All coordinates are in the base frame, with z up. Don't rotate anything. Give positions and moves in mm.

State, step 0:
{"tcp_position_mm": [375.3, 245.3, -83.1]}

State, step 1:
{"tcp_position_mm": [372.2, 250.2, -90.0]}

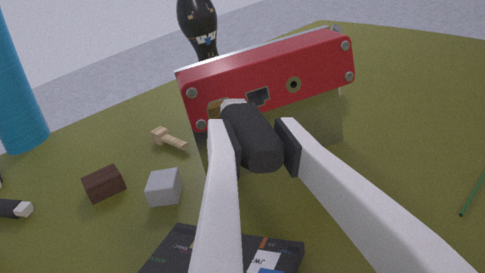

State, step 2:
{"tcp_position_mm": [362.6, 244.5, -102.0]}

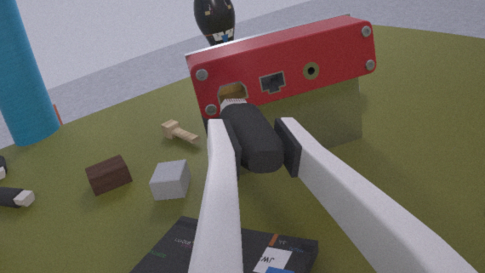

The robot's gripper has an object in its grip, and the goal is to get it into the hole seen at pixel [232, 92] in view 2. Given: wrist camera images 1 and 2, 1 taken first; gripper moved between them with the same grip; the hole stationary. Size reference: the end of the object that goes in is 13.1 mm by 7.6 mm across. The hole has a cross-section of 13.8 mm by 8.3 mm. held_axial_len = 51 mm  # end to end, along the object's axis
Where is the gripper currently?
[362.6, 244.5, -102.0]
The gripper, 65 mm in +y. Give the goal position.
[362.6, 309.5, -102.0]
